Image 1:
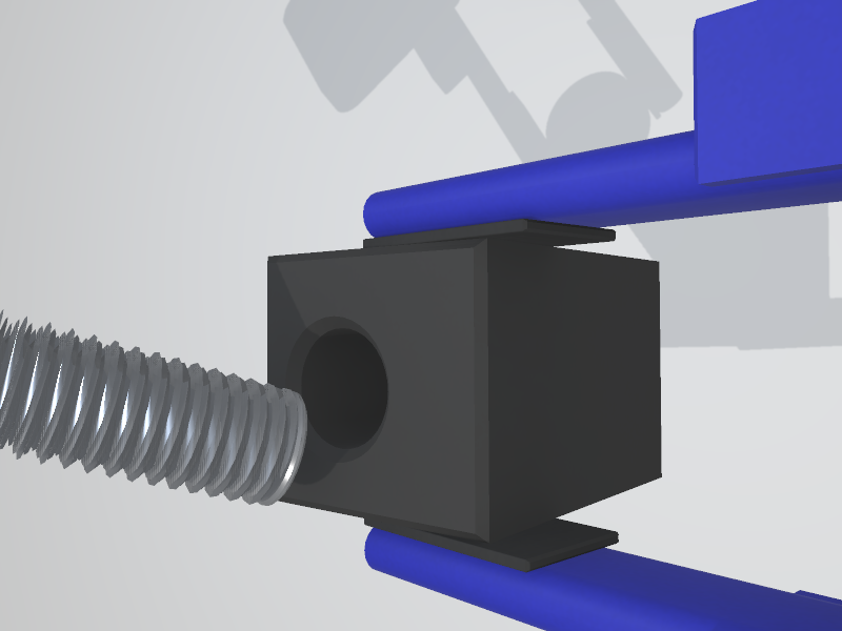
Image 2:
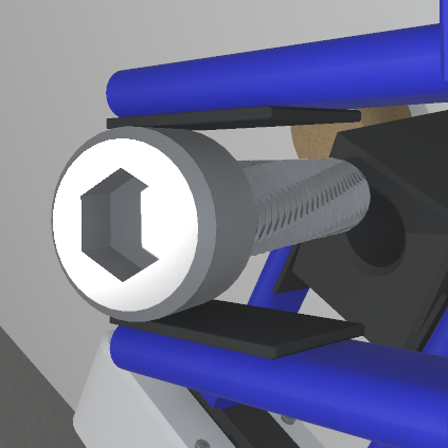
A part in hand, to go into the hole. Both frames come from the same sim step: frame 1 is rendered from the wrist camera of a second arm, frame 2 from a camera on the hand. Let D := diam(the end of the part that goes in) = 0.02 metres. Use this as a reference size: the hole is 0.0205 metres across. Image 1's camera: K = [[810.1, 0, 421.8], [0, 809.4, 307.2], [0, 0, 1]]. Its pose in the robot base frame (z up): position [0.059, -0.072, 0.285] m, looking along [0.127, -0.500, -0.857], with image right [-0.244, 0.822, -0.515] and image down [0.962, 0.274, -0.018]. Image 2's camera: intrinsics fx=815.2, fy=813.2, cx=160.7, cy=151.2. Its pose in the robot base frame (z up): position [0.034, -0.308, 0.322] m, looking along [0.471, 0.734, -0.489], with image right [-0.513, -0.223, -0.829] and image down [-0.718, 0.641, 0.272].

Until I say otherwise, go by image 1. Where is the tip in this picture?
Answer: (281, 448)

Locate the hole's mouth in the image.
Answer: (334, 389)

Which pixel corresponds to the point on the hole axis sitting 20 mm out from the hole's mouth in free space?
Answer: (238, 398)

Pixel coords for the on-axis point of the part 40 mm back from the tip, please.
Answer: (27, 388)

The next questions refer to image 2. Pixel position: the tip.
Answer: (334, 195)

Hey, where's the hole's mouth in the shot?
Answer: (368, 231)

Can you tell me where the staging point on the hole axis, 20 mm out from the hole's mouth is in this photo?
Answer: (315, 247)

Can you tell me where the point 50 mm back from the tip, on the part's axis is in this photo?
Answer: (258, 205)

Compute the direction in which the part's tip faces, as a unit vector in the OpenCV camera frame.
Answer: [0.51, 0.00, 0.86]

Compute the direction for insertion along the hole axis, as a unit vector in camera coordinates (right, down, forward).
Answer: [0.81, -0.15, 0.56]

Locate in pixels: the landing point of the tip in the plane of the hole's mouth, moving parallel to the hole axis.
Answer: (350, 191)

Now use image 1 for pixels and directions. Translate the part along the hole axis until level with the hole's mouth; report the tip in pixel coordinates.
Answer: (307, 444)

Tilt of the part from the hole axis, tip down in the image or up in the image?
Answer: down

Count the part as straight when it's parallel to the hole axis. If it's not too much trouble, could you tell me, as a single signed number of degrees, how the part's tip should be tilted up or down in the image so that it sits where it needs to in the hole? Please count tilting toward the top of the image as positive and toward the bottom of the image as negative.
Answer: +20°

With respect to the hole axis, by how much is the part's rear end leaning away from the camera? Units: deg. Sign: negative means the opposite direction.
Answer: 18

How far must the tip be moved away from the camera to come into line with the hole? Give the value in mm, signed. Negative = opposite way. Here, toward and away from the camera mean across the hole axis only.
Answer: -7.9

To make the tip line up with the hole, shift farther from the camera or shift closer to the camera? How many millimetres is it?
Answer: closer, 7.9 mm

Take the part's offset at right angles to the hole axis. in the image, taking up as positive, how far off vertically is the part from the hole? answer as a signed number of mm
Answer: -8.6 mm
